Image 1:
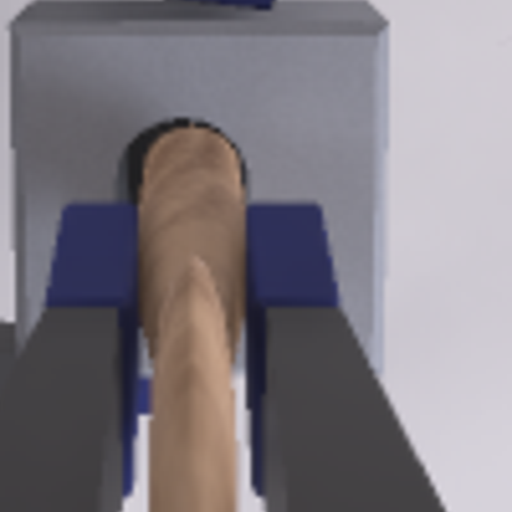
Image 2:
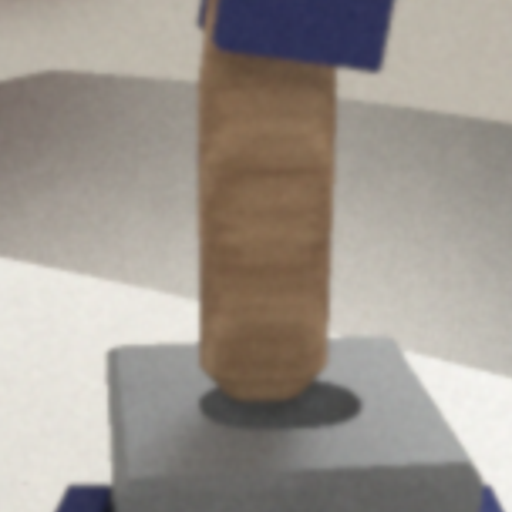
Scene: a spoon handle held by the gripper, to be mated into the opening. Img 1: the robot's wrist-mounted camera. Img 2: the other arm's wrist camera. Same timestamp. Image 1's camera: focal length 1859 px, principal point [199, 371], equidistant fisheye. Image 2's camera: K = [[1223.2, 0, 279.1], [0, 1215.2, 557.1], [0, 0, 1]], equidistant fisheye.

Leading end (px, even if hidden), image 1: [191, 191]
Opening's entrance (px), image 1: [182, 207]
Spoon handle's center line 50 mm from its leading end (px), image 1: [192, 287]
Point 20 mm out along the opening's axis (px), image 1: [180, 242]
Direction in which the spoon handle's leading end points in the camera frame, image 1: [0.00, -0.27, 0.96]
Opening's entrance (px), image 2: [280, 403]
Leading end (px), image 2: [262, 389]
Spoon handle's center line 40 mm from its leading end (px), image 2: [267, 90]
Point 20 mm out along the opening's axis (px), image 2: [284, 259]
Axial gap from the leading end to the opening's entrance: 1.5 mm
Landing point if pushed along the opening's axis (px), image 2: [262, 400]
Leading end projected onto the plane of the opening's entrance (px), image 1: [191, 189]

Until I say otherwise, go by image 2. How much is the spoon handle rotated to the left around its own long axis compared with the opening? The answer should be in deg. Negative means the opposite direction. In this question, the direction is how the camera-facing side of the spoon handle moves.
0

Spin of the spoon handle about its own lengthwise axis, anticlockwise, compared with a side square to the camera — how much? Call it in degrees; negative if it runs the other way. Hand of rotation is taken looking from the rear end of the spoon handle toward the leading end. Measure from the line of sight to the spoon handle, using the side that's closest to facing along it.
9

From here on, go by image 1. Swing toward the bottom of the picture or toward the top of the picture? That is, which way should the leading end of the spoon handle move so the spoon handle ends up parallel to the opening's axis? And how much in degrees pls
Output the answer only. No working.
0°

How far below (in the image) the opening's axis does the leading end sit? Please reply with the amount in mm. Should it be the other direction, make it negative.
-2.2
